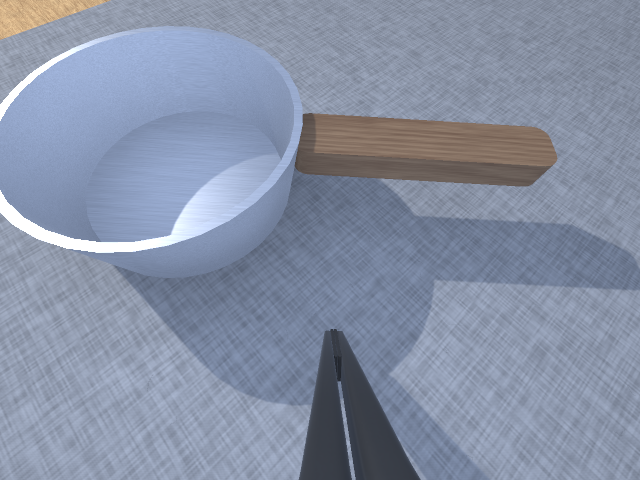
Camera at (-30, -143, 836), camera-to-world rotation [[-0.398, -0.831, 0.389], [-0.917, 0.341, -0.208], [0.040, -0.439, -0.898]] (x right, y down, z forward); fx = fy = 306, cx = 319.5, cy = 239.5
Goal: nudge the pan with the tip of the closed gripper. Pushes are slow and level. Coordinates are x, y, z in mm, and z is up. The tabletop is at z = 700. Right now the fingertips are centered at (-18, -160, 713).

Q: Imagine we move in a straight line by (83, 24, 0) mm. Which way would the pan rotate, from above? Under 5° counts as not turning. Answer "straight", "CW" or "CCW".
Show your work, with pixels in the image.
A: The push goes from (333, 340) to (215, 193).
In the image, it goes mostly up.
The center of mass is at (196, 163). Projected to the push's height, it's at (199, 169).
The push's line passes through the center of mass.
Pushing up, through the center of mass, slides it with almost no turn.
Answer: straight

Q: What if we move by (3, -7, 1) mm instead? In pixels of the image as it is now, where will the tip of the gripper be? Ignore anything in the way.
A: (346, 324)

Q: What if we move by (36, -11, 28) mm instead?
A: (324, 220)

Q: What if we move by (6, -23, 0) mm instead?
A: (378, 303)

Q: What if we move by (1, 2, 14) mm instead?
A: (329, 335)
